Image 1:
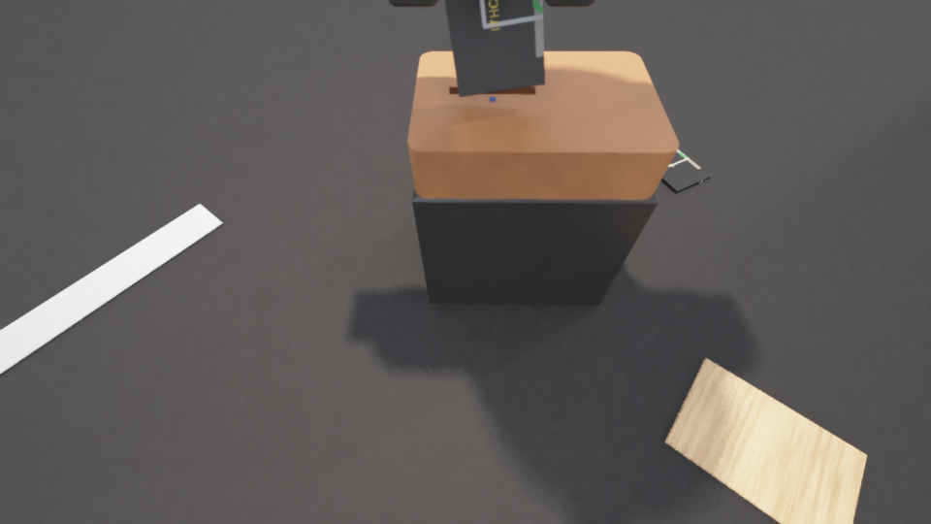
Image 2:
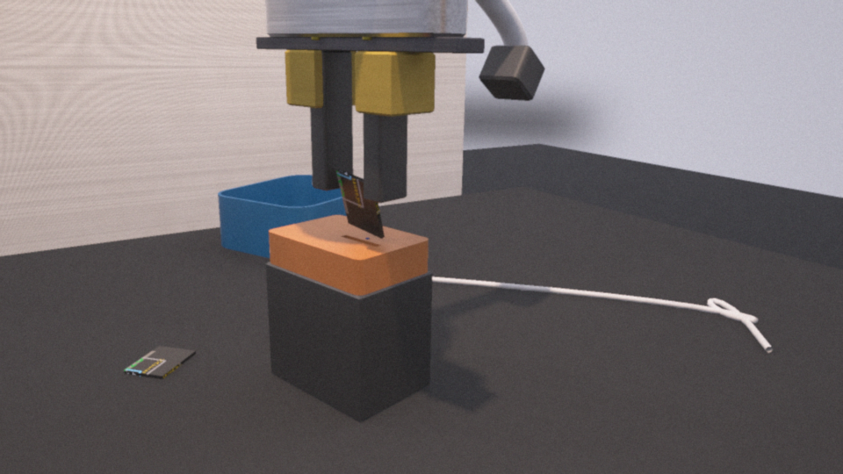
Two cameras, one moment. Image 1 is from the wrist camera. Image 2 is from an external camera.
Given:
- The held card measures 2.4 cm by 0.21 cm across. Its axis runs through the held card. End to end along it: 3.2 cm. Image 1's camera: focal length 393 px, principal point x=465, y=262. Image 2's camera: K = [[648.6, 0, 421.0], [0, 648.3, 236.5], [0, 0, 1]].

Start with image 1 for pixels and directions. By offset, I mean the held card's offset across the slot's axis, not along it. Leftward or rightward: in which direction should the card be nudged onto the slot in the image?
Leftward
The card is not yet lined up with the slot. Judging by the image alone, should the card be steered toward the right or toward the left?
Toward the left
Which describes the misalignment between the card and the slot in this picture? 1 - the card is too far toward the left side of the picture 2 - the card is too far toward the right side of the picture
2
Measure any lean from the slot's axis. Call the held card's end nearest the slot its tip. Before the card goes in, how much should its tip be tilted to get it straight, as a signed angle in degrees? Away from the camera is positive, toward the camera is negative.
+21°
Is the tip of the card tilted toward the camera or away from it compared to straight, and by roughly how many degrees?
Toward the camera, 21°
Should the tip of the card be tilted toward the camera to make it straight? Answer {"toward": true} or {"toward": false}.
{"toward": false}
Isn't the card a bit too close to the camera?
Yes
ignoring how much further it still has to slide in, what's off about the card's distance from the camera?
it's too close
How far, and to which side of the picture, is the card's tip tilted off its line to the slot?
10° to the right
